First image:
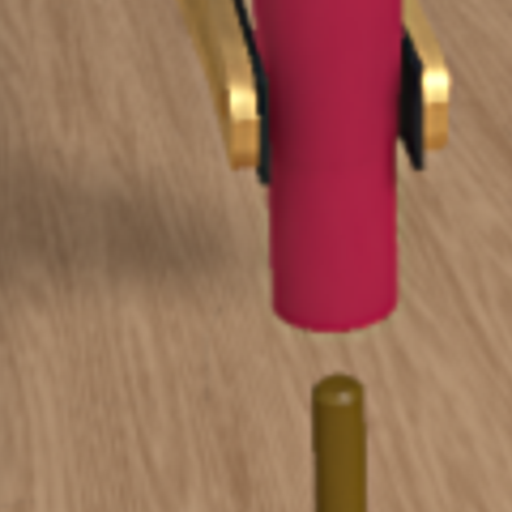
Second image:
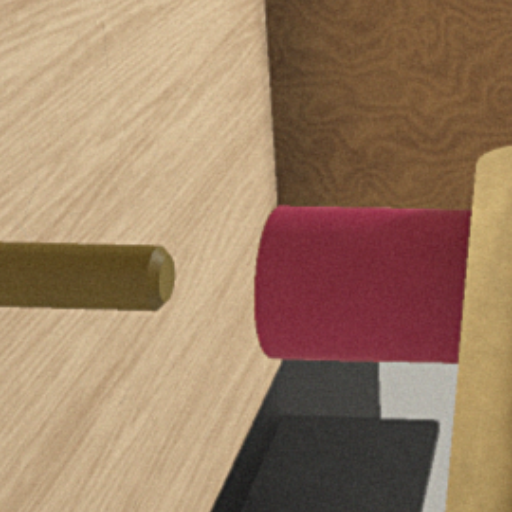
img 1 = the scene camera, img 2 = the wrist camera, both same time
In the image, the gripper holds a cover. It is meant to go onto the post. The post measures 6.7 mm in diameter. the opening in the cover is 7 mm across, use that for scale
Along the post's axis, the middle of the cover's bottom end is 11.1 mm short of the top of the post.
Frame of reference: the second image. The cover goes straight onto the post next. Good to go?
Yes. It's lined up and straight, so slide it straight on.

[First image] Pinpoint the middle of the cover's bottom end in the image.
[335, 303]

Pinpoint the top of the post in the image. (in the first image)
[337, 383]

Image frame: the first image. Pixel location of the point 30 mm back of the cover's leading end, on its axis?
[329, 73]

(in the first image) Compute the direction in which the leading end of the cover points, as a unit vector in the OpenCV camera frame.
[-0.02, 0.95, 0.33]

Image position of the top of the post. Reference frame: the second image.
[167, 278]

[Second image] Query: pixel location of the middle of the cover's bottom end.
[273, 281]

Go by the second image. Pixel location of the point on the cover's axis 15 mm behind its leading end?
[419, 284]

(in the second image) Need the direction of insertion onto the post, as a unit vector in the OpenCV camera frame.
[-1.00, -0.01, 0.07]

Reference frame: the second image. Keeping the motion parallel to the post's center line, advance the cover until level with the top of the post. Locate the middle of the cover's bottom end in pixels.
[167, 278]

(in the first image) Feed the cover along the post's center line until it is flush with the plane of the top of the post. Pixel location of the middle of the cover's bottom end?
[337, 383]
